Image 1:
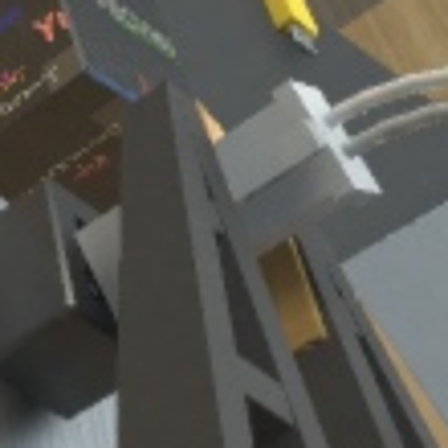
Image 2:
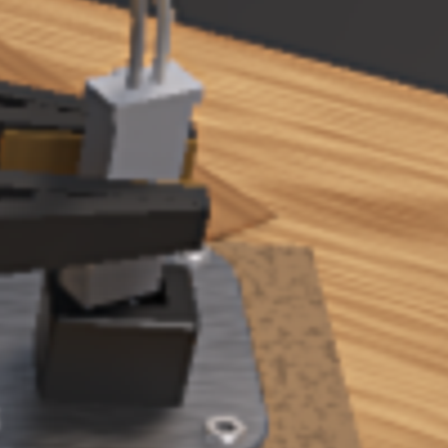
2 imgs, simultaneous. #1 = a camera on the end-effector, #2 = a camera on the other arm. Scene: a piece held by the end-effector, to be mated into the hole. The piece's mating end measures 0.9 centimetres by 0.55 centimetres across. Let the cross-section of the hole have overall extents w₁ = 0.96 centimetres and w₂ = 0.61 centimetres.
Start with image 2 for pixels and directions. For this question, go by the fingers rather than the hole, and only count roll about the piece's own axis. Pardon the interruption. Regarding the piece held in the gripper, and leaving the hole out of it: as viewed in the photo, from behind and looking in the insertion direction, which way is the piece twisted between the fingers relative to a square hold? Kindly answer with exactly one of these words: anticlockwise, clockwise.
anticlockwise
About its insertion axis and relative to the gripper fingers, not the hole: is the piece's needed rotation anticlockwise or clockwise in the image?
clockwise
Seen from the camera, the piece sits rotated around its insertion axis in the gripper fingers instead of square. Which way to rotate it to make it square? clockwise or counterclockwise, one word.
clockwise
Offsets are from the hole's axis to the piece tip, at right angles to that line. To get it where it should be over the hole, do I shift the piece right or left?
right
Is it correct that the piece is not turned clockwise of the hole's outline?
Yes
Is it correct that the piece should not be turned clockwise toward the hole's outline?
No
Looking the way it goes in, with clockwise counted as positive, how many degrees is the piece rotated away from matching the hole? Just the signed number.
-27
